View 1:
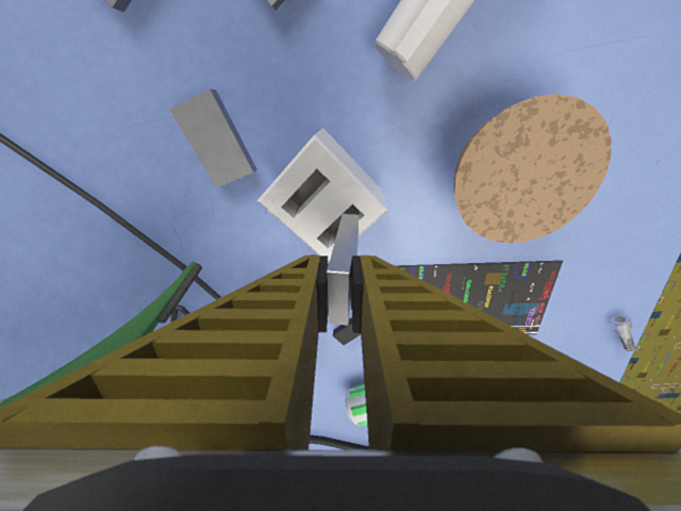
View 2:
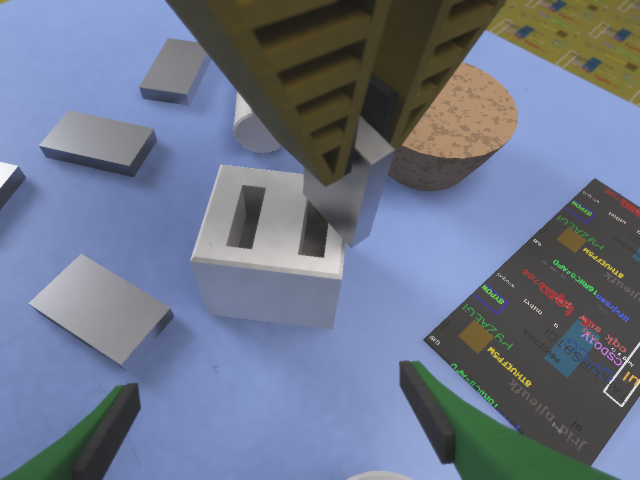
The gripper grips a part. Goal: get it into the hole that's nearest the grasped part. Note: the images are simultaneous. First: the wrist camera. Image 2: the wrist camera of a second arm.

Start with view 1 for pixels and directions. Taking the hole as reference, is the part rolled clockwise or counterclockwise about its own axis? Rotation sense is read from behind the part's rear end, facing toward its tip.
counterclockwise

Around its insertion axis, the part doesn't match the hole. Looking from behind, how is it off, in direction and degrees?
Counter-clockwise by 44.3°

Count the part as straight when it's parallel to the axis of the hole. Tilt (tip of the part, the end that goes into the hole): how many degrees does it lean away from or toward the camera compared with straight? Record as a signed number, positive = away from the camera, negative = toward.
-5.7°

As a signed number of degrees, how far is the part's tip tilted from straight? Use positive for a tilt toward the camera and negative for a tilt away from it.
+5.7°

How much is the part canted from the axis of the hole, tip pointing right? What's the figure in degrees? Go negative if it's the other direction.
4.7

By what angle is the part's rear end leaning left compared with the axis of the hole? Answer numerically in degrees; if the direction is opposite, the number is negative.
4.7

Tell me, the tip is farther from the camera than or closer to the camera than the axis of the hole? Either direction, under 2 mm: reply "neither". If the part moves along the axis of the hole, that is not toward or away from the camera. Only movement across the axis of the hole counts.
farther

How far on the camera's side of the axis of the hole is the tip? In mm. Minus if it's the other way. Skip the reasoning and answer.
-2.8

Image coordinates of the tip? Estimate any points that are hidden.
(350, 237)

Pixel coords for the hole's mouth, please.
(339, 227)

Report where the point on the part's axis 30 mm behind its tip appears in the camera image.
(341, 283)

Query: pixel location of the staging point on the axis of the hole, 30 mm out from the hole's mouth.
(336, 262)

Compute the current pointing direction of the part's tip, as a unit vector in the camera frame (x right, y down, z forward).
[0.13, -0.55, 0.82]

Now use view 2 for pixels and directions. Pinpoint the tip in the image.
(335, 214)

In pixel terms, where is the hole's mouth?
(315, 223)

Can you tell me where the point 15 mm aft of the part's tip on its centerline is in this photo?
(339, 184)

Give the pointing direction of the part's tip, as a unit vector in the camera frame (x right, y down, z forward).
[-0.04, 0.45, 0.89]

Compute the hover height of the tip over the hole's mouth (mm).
3.9 mm

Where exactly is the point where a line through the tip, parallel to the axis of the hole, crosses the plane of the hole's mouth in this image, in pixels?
(334, 223)

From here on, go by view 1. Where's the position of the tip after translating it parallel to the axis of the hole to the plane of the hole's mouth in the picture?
(350, 233)
